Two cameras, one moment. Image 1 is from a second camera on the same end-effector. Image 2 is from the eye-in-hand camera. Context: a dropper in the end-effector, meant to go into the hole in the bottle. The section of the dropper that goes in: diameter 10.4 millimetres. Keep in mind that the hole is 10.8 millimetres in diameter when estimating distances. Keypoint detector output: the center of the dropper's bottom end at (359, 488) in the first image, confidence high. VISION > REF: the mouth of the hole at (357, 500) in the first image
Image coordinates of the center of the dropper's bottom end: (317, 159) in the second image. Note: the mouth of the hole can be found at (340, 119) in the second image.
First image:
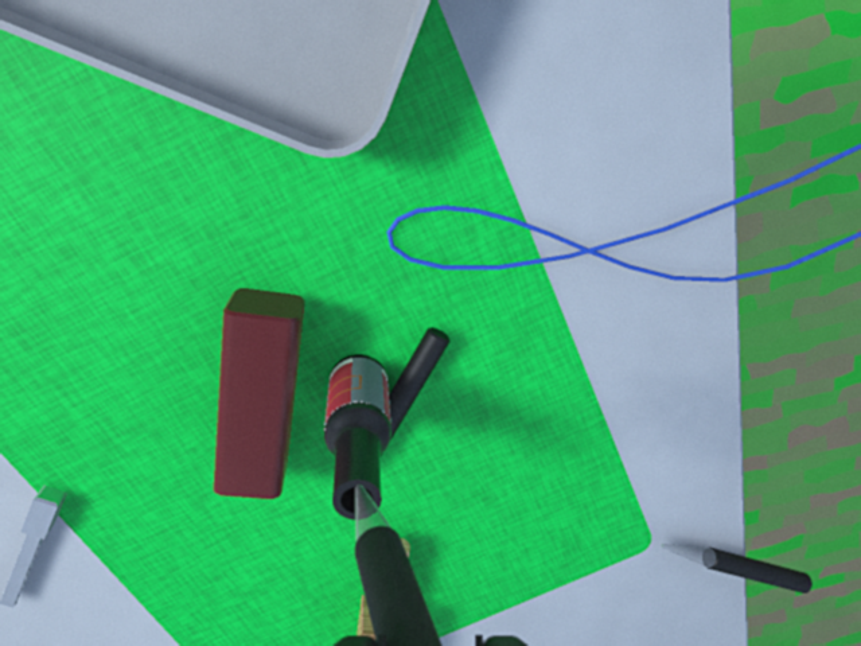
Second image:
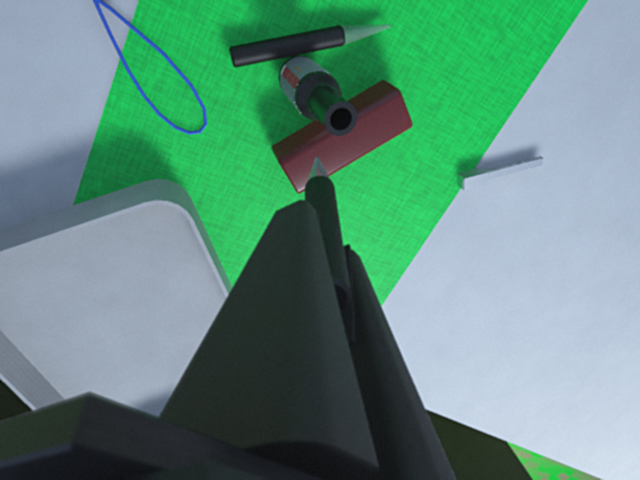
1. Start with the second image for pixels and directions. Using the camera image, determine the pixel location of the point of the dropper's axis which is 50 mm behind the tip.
(321, 213)
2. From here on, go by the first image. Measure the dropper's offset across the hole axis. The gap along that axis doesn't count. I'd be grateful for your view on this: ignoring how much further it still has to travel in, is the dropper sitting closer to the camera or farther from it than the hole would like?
closer
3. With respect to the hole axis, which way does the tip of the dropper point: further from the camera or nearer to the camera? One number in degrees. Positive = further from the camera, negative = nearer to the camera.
11
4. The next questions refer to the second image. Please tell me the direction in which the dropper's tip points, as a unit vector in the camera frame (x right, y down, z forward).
[-0.04, -0.52, 0.85]
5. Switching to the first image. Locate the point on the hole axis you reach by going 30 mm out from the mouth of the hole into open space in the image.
(356, 570)
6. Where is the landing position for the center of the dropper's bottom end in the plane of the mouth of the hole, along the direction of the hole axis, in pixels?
(359, 449)
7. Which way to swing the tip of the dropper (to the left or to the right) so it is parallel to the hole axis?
right
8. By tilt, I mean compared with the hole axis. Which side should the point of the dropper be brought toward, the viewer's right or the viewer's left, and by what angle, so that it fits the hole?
The viewer's right, 9°
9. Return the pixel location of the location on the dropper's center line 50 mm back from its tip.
(394, 599)
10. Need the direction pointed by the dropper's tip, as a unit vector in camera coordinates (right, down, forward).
[-0.25, -0.21, 0.94]
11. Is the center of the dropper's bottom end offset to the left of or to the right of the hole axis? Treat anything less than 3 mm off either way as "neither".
neither
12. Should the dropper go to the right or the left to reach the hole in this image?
The left
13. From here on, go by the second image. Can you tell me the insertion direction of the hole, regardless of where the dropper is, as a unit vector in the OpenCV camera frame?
[-0.27, -0.52, 0.81]
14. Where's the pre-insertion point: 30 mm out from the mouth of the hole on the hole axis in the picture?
(363, 141)
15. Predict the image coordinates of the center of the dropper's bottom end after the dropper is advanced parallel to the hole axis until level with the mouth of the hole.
(306, 143)
